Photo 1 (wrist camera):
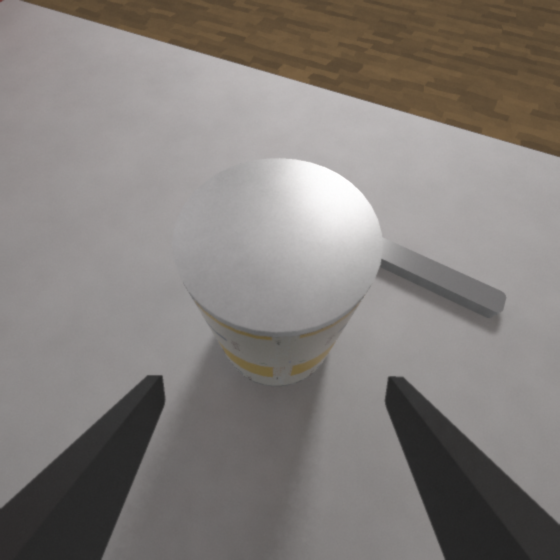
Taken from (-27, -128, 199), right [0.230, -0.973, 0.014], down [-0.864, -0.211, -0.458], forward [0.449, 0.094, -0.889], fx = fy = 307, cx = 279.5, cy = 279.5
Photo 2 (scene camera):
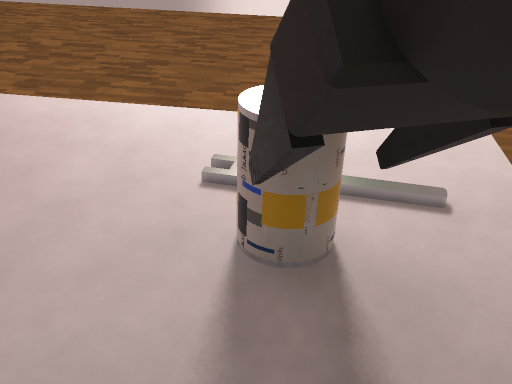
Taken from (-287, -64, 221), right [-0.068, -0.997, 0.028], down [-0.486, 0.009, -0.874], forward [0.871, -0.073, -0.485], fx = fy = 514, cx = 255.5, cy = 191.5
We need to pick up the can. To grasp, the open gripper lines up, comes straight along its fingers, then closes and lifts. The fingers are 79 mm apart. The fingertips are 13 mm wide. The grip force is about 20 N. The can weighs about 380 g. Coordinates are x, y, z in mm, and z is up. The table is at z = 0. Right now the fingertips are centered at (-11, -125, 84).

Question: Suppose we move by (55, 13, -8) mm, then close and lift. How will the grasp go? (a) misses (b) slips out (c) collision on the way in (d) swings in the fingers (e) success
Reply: e

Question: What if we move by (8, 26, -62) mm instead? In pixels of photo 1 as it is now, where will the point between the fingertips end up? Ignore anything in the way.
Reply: (233, 379)

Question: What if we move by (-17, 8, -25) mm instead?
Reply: (246, 436)

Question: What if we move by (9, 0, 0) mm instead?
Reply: (281, 363)

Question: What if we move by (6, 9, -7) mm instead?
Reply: (255, 369)
